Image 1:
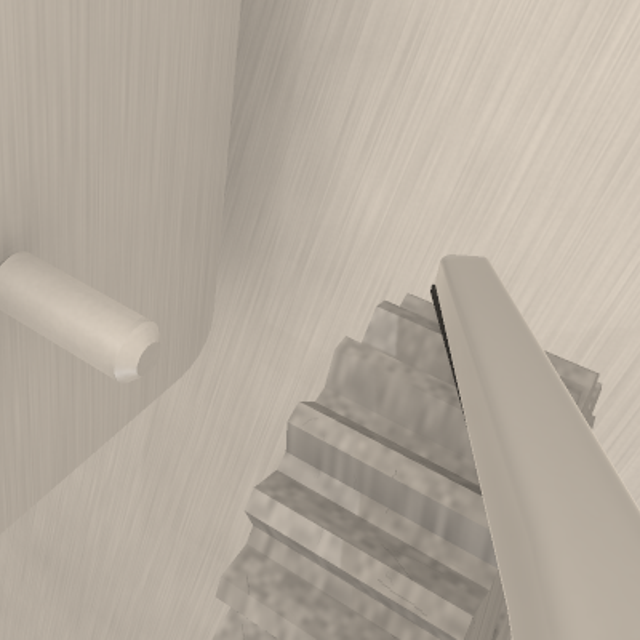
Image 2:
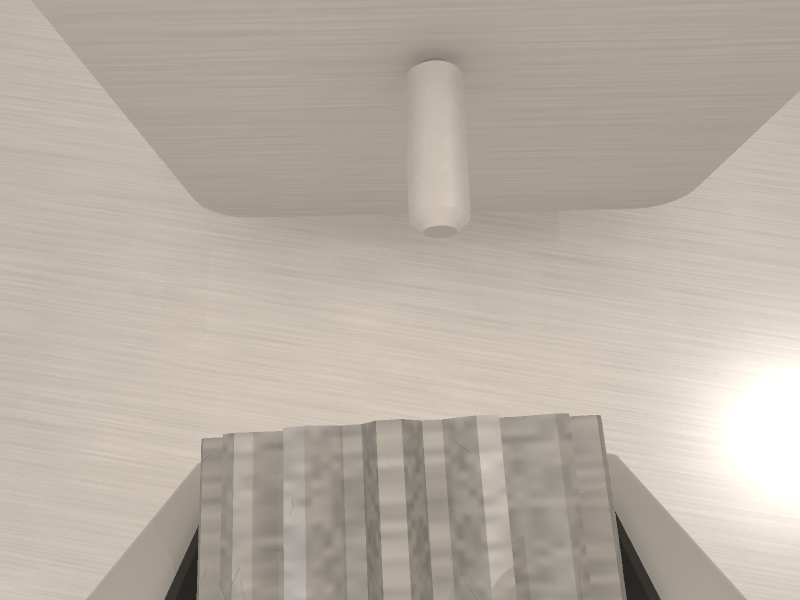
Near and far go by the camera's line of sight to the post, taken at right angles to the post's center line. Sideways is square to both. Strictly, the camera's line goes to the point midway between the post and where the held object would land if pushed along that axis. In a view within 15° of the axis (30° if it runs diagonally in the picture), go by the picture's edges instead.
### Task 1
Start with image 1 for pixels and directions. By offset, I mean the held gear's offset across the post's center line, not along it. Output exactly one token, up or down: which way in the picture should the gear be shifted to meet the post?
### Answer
up
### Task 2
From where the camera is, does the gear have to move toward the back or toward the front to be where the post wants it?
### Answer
front
